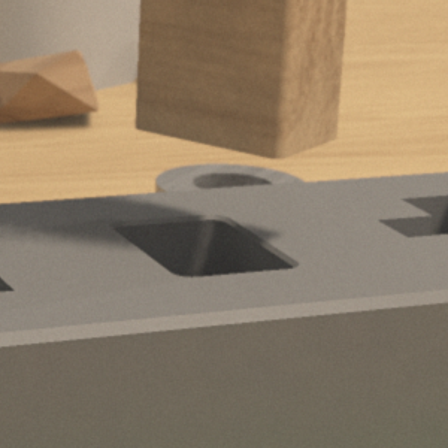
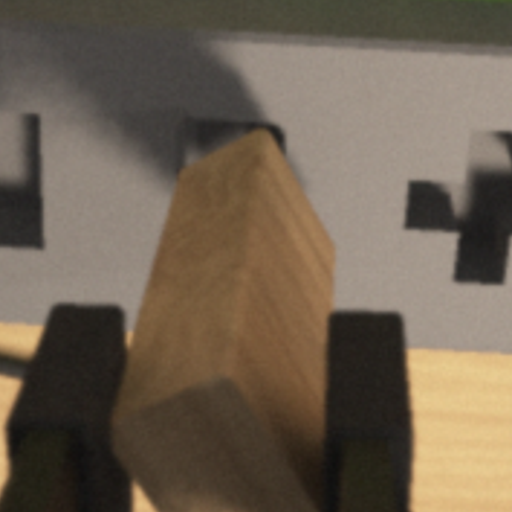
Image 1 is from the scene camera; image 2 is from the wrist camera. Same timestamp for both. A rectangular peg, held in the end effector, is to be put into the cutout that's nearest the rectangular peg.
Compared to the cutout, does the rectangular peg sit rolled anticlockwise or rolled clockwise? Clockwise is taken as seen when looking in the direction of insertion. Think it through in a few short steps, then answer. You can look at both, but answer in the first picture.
Across its tip, its midline runs from (164, 117) to (310, 148)
Matched to the cutout, that would run from (199, 112) to (274, 155)
So it's rolled about 32° anticlockwise
Final answer: anticlockwise

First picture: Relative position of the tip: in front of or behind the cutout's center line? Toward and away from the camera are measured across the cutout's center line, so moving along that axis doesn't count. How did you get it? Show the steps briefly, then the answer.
The first picture: tip at (235, 132), cutout at (202, 244)
The second picture: tip at (257, 212), cutout at (228, 194)
Let g be the gap along the axis, d the offset away from the first picture's camera, and s the offset to the right in the first picture
s ≈ 2.8 mm
In the first picture it looks 12.0 mm out along the axis: 0.96 g + 0.29 d = 12.0
In the second picture it looks 1.5 mm out along the axis: 0.38 g - 0.88 d + 0.29 s = 1.5
Solving: g = 11.3 mm, d = 4.1 mm
Final answer: behind

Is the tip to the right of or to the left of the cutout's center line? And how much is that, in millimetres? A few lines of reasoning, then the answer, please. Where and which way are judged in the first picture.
Tip at (235, 132), cutout at (202, 244)
Gap along the axis ≈ 11.3 mm
Pushed straight in, it lands at (229, 234)
Its miss has a component of 26.4 px to the right
Scale that way ≈ 9.33 px/mm
Offset = 26.4 / 9.33 = 2.8 mm
Final answer: right, 2.8 mm

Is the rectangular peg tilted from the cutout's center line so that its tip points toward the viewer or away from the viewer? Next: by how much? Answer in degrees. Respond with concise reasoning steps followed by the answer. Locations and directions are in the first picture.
If it were straight, the rectangular peg would be seen about 76° from end-on
It's seen about 76° from end-on
Its back end leans 76 - 76 = 0°
Final answer: 0 degrees

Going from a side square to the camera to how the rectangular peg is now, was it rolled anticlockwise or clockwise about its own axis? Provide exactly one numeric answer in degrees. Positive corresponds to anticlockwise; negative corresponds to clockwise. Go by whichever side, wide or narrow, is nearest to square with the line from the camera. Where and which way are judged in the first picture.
-32

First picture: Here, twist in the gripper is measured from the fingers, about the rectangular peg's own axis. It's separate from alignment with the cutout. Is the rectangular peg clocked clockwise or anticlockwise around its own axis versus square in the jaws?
anticlockwise

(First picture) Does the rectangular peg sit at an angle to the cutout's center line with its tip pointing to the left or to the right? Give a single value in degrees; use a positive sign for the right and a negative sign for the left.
0
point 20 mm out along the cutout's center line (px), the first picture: (213, 58)
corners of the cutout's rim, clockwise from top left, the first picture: (109, 223), (220, 214), (300, 266), (181, 277)
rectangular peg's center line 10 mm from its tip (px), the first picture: (241, 39)
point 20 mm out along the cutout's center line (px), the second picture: (216, 258)
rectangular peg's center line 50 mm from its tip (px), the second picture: (224, 433)
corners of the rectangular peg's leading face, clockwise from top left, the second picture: (175, 172), (265, 125), (338, 252), (250, 294)
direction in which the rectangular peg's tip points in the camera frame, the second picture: [0.07, -0.48, 0.87]
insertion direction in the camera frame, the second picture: [0.06, -0.48, 0.88]
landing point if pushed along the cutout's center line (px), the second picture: (262, 178)

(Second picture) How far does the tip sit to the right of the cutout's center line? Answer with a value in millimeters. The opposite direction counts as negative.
4.0

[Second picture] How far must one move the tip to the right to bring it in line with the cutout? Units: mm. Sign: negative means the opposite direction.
-4.0
